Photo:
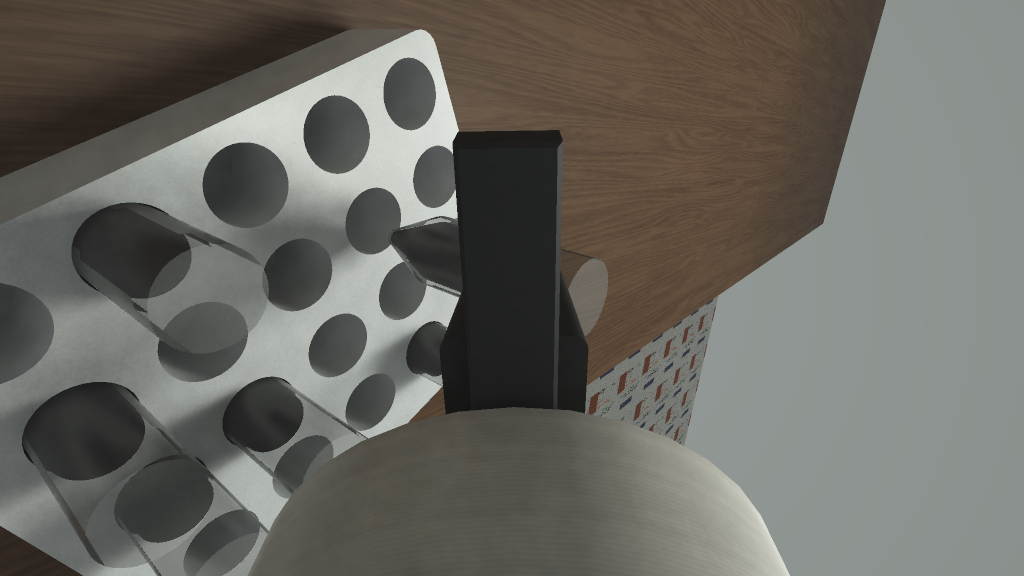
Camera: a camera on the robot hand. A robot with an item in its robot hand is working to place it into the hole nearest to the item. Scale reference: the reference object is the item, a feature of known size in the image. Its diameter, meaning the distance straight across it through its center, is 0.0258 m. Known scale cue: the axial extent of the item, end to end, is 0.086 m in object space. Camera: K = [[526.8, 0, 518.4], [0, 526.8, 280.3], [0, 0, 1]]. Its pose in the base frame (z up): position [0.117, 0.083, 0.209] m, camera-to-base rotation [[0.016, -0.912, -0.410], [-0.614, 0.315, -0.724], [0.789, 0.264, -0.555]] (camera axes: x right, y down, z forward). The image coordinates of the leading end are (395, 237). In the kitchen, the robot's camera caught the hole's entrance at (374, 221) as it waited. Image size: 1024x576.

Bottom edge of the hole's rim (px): (364, 253)
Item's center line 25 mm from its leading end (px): (441, 252)
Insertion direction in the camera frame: [-0.79, -0.26, 0.55]
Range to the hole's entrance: 21.7 cm
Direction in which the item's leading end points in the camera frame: [-0.79, -0.26, 0.55]
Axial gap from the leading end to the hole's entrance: 11.6 mm
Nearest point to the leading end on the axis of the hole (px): (393, 227)
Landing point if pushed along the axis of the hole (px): (376, 230)
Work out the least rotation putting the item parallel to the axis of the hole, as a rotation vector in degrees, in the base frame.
[0, 0, 0]
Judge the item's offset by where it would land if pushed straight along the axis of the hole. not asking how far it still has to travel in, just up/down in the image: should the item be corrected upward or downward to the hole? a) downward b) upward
b
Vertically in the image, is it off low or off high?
Low
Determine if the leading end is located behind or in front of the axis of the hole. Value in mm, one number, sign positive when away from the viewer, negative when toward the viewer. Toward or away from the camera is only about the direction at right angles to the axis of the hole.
2.0
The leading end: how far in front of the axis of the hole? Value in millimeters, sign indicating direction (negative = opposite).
-2.0
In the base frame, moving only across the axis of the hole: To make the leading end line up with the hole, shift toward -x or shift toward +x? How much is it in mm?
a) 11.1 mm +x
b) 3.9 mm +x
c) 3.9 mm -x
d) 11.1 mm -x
b
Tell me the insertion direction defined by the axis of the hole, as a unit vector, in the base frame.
[0.00, 0.00, -1.00]
